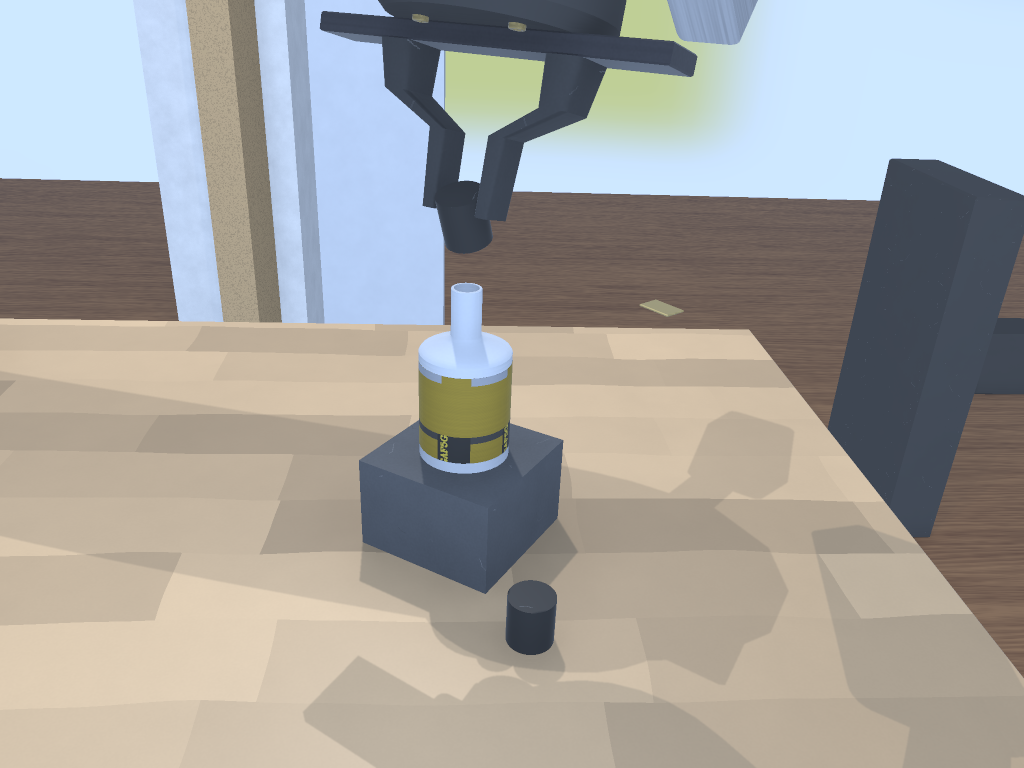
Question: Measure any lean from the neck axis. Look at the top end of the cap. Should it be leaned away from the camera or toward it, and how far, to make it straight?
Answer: Away from the camera, 16 degrees

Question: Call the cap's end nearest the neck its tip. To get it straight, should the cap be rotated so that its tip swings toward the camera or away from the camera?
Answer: Toward the camera

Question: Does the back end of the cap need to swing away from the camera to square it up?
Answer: Yes

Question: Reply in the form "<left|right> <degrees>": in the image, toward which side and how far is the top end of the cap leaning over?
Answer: left 11

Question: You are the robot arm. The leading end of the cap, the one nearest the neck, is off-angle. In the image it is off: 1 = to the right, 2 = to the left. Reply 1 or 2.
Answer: 1

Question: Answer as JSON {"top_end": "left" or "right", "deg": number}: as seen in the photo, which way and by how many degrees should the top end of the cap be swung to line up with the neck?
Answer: {"top_end": "right", "deg": 11}
